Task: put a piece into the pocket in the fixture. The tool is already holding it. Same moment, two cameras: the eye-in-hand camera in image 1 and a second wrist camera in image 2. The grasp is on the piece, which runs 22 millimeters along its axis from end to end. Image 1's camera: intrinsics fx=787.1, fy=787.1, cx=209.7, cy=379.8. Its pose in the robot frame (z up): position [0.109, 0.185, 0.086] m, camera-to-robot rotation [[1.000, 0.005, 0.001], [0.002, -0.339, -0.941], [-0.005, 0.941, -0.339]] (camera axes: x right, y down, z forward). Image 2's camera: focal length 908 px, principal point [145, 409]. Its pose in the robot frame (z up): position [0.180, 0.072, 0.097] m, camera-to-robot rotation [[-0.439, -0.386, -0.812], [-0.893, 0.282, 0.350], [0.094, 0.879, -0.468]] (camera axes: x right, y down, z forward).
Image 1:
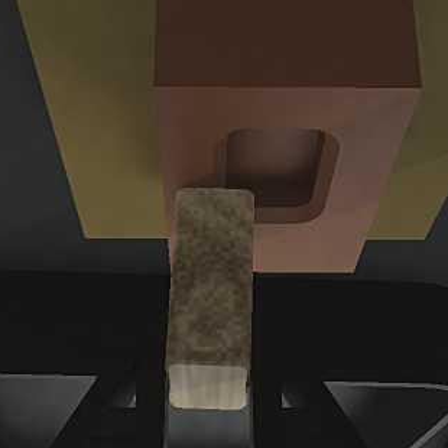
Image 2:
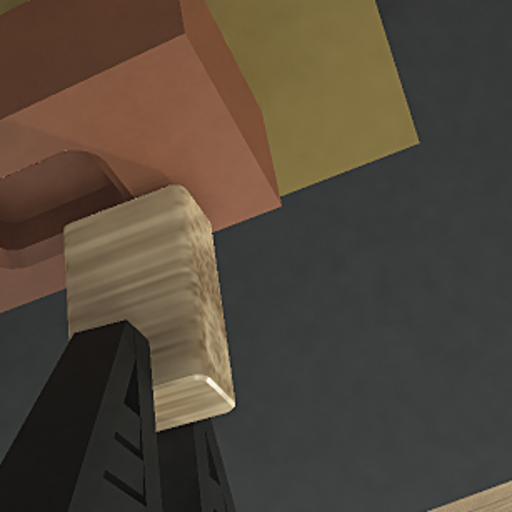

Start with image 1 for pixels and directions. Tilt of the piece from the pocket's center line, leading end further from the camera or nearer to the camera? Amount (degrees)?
Further, 1.9°

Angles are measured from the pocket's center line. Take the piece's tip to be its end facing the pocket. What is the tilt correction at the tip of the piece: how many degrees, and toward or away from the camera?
1.9° toward the camera
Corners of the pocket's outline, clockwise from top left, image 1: [227, 137], [328, 138], [310, 217], [224, 217]
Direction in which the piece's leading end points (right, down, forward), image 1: [0.04, -0.93, 0.37]
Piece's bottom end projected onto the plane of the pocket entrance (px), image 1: [215, 217]
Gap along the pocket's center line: 0.5 mm
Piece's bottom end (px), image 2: [137, 225]
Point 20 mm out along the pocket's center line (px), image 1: [276, 343]

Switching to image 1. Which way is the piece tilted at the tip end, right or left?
Right

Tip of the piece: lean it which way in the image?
Left
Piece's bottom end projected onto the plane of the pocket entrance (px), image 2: [136, 222]

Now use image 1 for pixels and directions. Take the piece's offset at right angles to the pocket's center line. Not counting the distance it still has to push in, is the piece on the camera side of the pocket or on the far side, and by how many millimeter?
On the far side, 7.5 mm.

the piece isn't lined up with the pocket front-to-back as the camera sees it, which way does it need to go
forward, toward the camera
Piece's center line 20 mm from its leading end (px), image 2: [153, 393]
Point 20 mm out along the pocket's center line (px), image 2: [51, 380]
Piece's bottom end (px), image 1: [215, 220]

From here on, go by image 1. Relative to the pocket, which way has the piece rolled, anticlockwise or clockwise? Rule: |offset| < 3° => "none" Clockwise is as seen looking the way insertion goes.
none
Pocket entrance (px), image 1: [272, 180]

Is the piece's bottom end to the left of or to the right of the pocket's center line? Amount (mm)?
Left, 6.8 mm

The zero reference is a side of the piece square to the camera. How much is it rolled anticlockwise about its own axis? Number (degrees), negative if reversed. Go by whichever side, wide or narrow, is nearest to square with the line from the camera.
1.0
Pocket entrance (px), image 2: [42, 214]
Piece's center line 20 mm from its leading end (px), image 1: [208, 371]
